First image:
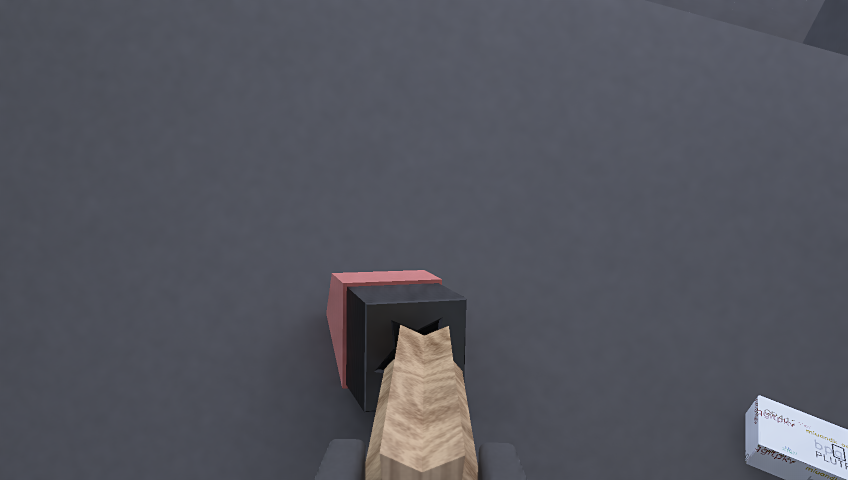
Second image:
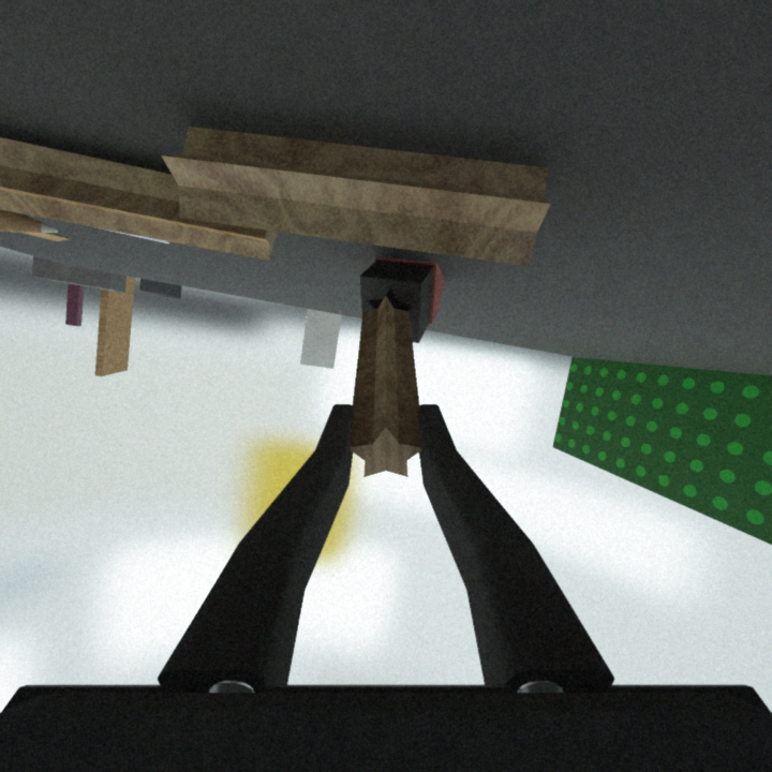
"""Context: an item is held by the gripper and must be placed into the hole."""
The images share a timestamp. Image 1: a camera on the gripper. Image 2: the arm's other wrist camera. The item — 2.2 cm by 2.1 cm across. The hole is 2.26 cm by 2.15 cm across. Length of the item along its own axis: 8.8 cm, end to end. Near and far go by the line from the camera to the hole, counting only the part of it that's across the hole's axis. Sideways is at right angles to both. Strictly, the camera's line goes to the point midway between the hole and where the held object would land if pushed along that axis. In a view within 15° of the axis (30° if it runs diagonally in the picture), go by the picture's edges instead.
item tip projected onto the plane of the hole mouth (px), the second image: [390, 312]
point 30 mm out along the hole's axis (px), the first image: [451, 387]

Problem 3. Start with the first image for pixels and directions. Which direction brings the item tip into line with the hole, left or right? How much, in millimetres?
left, 0.1 mm

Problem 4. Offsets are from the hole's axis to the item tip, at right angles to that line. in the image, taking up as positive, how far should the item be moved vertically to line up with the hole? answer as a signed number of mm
-1.0 mm
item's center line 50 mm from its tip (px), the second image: [385, 379]
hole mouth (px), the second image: [390, 310]
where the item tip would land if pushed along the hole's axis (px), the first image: [416, 351]
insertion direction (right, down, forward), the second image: [0.31, -0.57, 0.76]
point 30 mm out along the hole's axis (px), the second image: [369, 339]
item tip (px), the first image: [423, 357]
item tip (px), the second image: [385, 318]
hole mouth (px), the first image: [416, 354]
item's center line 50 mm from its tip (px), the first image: [422, 423]
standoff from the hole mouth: 6.7 mm
